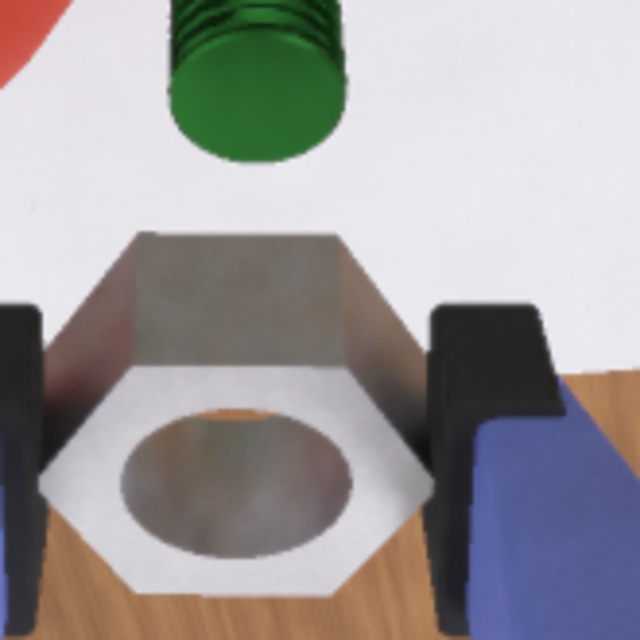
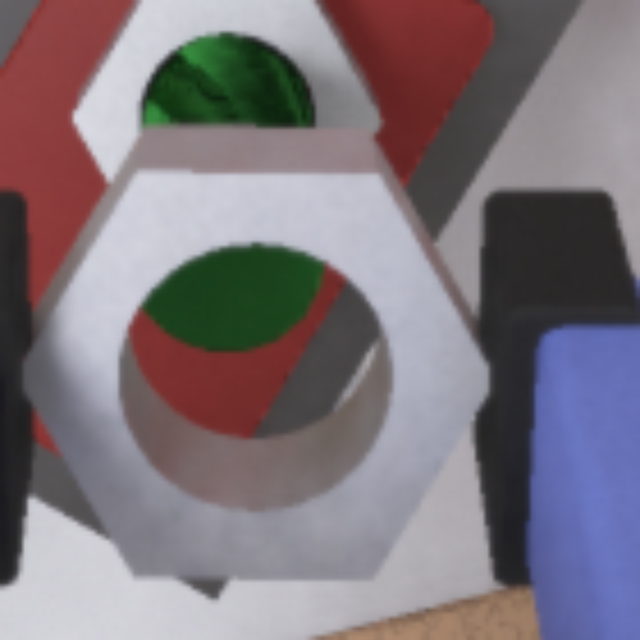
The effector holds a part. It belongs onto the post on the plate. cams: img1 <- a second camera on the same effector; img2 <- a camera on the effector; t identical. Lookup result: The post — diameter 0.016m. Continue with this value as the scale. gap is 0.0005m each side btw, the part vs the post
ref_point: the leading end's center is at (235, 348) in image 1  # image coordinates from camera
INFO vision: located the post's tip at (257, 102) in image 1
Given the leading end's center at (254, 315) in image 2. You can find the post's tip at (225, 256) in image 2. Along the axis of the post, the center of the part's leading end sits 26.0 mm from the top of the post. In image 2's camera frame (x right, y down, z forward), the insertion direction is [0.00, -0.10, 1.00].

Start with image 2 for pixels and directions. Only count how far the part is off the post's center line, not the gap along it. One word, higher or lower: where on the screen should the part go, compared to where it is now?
lower

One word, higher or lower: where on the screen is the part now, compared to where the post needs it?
higher

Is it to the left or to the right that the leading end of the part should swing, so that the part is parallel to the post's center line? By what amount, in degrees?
0°
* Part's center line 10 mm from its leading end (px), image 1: (236, 448)
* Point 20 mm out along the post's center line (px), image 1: (260, 267)
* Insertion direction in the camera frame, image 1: [0.00, -0.62, 0.79]
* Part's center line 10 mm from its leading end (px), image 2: (255, 360)
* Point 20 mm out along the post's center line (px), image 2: (223, 331)
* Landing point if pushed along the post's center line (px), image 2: (251, 218)
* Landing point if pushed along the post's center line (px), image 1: (233, 127)
